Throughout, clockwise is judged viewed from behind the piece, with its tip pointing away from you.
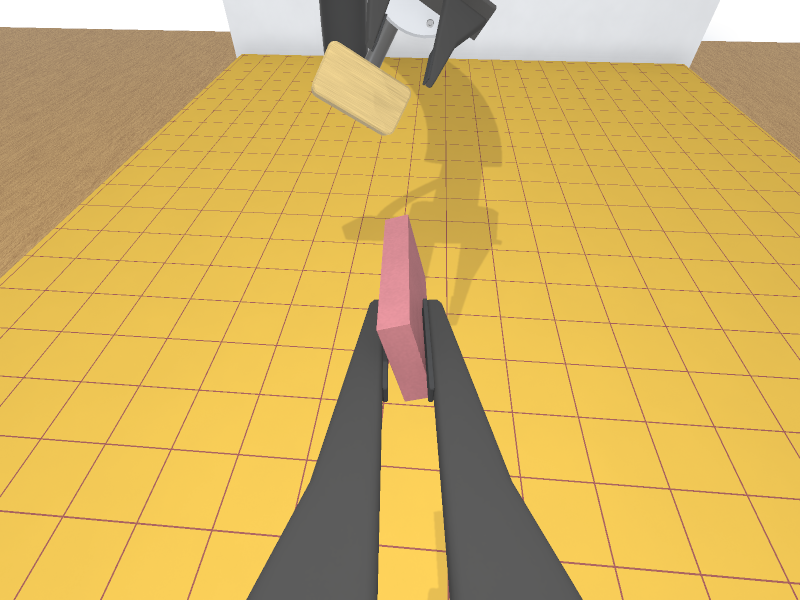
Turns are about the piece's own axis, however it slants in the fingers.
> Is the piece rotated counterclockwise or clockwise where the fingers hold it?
Counterclockwise
